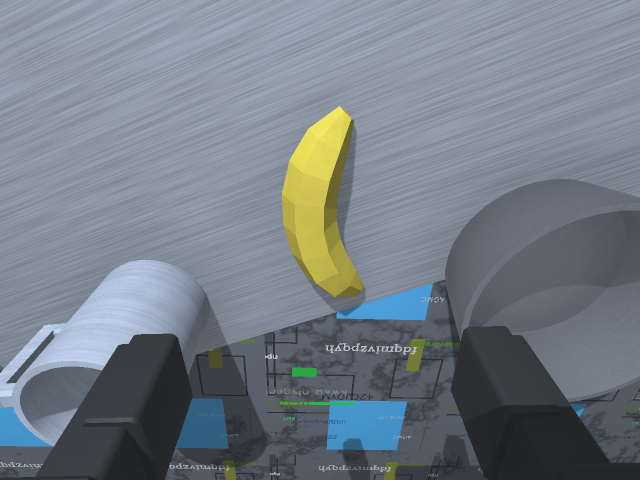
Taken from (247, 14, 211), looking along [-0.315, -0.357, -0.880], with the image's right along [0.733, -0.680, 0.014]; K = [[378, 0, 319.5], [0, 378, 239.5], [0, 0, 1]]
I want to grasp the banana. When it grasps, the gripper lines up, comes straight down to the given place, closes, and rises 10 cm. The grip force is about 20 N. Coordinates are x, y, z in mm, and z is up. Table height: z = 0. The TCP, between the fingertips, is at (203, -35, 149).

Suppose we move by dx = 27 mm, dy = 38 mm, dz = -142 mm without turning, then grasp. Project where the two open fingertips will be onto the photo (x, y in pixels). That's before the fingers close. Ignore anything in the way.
(243, 80) and (366, 77)

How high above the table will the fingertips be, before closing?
7 mm

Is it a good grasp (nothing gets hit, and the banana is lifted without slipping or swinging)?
No

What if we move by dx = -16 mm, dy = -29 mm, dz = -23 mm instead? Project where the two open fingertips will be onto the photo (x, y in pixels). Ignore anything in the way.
(249, 384) and (439, 379)

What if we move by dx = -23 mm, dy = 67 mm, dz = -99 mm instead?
(91, 124) and (239, 121)

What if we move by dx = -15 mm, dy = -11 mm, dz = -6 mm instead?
(190, 399) and (422, 393)
